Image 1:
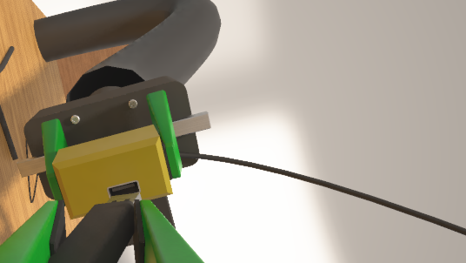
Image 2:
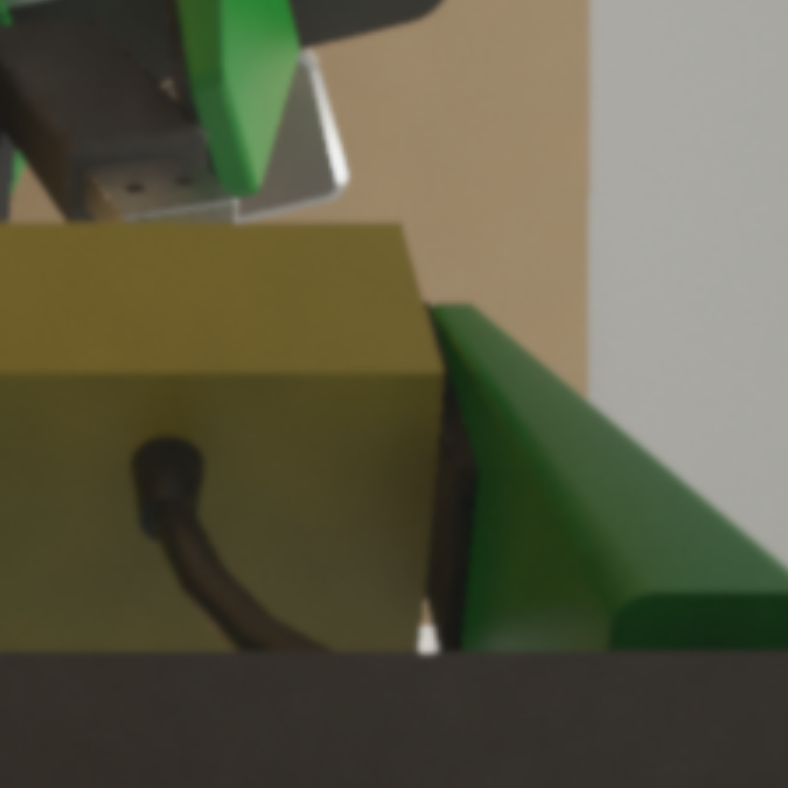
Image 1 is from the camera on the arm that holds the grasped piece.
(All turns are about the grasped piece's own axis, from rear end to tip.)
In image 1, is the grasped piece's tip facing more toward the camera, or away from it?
away

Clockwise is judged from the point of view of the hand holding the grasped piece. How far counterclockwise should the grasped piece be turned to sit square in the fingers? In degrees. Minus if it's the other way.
-17

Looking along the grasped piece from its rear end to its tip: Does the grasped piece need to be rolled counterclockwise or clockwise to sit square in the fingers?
clockwise

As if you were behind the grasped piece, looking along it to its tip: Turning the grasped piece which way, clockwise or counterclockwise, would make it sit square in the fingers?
clockwise

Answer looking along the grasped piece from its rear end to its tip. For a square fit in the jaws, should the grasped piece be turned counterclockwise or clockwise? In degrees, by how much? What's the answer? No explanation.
clockwise, 17°
